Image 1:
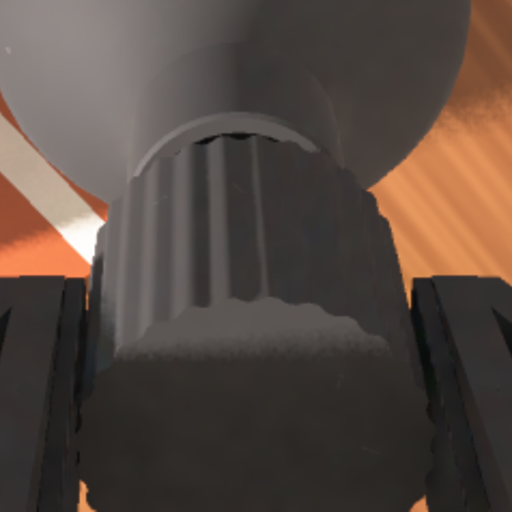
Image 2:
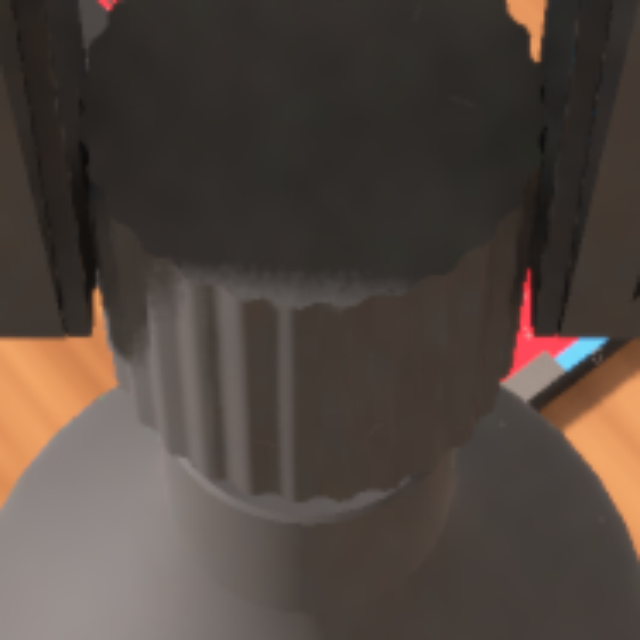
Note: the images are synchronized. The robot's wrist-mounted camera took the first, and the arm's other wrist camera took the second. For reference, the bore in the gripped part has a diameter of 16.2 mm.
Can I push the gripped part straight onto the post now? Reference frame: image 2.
Yes. It's lined up and straight, so guide it straight on.
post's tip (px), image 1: (238, 214)
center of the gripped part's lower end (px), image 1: (244, 270)
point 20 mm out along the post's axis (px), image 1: (248, 393)
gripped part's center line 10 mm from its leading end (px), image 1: (249, 362)
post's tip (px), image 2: (308, 381)
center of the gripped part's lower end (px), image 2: (312, 315)
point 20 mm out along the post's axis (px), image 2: (307, 165)
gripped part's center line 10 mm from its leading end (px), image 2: (312, 205)
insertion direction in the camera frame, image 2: [0.00, 0.47, 0.88]
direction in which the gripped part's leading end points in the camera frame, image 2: [0.00, 0.47, 0.88]
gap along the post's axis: 0.0069 m
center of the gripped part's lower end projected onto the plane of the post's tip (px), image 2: (312, 383)
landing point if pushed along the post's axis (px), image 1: (240, 216)
